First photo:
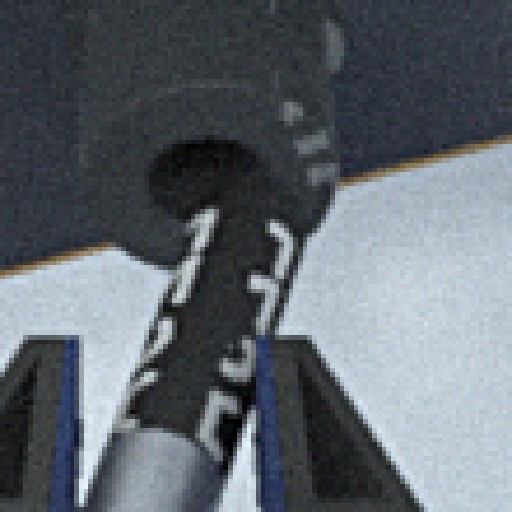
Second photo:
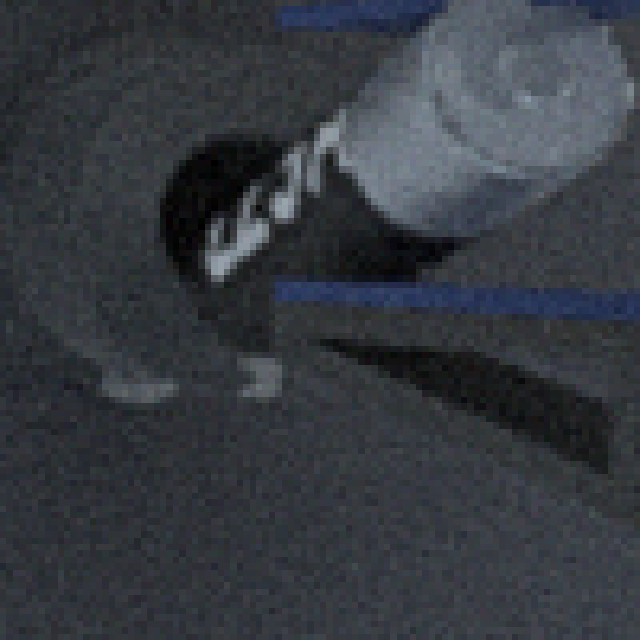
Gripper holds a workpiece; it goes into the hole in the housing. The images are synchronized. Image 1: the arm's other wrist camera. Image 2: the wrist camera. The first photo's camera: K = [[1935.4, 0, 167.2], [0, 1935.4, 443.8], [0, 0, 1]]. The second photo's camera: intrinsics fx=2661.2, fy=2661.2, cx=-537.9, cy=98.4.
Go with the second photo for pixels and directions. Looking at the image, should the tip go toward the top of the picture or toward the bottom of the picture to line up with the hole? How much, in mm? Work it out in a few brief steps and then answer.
Tip at (266, 283), hole at (242, 219)
Gap along the axis ≈ 4.2 mm
Pushed straight in, it lands at (247, 281)
Its miss has a component of 62.1 px toward the bottom of the picture
Scale that way ≈ 14.75 px/mm
Offset = 62.1 / 14.75 = 4.2 mm
Final answer: Up, 4.2 mm

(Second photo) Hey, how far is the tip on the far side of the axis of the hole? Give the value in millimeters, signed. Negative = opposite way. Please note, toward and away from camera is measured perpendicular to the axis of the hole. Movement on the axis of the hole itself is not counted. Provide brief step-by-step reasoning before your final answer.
The second photo: tip at (266, 283), hole at (242, 219)
The first photo: tip at (255, 214), hole at (208, 186)
Let g be the gap along the axis, d the offset away from the second photo's camera, and s the offset downward in the second photo
s ≈ 4.2 mm
In the second photo it looks 1.5 mm out along the axis: 0.28 g + 0.96 d - 0.04 s = 1.5
In the first photo it looks 2.6 mm out along the axis: 0.67 g - 0.74 d + 0.04 s = 2.6
Solving: g = 4.2 mm, d = 0.5 mm
Final answer: +0.5

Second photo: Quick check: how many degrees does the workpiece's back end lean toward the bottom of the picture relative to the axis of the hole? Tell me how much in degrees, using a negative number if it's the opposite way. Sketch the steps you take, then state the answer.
Tip at (266, 283)
30 mm back along its center line: (429, 155)
If it were straight, that would be at (431, 298)
The difference has a component of 143.0 px toward the top of the picture
At about 18.11 px/mm, that's 143.0 / 18.11 = 7.9 mm
Its back end leans asin(7.9 / 30) = 15° that way, so its tip points toward the bottom of the picture
Final answer: -15
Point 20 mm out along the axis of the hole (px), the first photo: (211, 343)
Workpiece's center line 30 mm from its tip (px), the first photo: (169, 456)
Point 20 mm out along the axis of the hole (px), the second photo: (340, 220)
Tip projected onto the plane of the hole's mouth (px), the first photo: (254, 183)
